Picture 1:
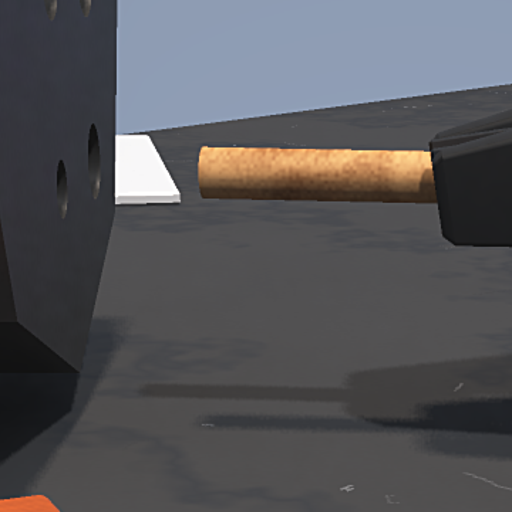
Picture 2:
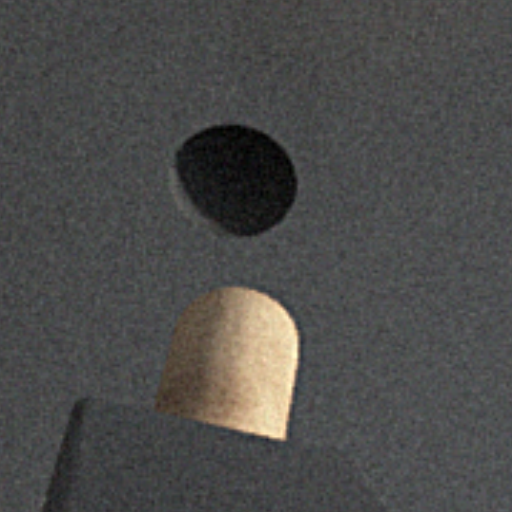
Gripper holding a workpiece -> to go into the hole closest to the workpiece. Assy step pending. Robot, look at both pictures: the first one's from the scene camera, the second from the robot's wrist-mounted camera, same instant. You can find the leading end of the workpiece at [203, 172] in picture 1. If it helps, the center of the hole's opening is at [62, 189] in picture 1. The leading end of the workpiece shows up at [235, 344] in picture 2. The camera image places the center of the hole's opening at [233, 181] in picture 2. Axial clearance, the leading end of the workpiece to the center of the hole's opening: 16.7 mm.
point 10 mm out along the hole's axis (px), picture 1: [147, 189]
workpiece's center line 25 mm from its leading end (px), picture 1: [415, 177]
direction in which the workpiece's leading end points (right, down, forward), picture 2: [0.13, -0.38, 0.92]
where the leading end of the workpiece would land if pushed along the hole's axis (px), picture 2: [270, 188]
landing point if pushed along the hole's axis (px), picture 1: [60, 172]
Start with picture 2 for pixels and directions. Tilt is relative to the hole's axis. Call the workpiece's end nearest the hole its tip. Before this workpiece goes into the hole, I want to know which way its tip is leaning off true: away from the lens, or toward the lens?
Away from the lens
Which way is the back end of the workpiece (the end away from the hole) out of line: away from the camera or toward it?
Toward it
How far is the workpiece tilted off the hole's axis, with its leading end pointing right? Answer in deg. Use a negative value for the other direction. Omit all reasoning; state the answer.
0
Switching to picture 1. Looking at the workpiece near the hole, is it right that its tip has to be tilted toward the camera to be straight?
Yes
